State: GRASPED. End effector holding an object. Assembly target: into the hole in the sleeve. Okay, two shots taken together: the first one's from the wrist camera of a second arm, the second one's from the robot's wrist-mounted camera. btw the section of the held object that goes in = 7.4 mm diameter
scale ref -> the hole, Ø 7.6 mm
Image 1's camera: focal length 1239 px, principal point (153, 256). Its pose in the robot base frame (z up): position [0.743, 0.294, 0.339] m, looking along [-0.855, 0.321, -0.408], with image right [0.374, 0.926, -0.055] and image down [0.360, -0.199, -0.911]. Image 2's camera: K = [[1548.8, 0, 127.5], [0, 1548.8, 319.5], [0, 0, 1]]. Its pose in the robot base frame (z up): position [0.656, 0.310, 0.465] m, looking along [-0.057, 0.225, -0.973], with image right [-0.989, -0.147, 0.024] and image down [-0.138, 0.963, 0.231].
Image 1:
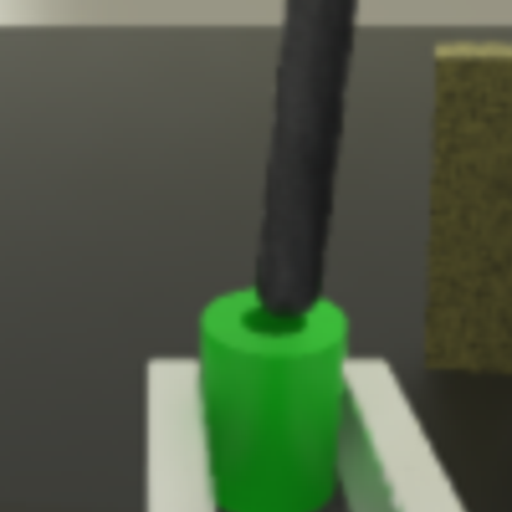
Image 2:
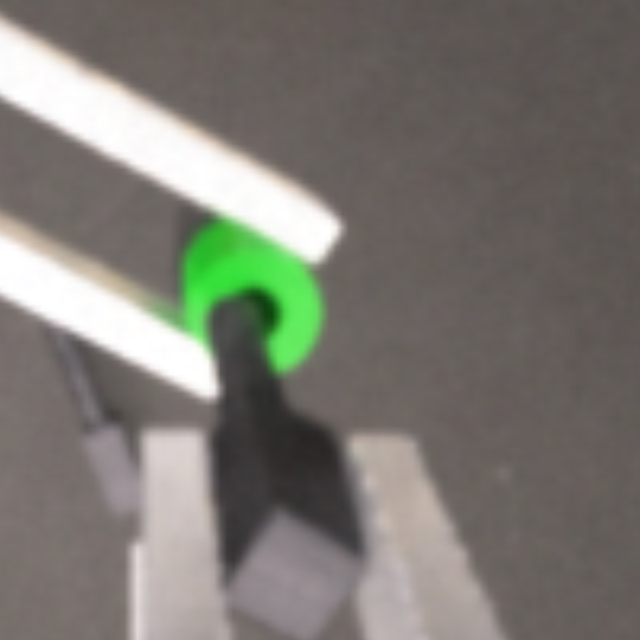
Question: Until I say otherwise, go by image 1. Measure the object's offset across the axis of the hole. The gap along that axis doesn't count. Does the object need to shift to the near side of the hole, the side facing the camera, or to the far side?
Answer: far

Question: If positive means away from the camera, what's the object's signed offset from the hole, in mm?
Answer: -3 mm

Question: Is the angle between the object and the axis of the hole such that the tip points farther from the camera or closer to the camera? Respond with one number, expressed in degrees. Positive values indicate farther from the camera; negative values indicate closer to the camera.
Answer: -5

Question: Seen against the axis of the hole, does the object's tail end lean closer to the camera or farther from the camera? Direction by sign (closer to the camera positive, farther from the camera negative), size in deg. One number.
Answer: -5
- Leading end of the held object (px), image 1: (284, 317)
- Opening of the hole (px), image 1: (274, 320)
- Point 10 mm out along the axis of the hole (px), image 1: (277, 240)
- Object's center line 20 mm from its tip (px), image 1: (305, 142)
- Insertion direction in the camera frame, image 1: [0.00, 0.91, 0.42]
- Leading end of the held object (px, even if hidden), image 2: (229, 311)
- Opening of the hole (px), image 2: (253, 314)
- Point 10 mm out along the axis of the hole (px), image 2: (259, 337)
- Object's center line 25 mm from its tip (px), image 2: (249, 395)
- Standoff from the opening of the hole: 2 mm
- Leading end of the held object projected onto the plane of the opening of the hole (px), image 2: (228, 307)
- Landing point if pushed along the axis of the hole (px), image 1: (283, 334)
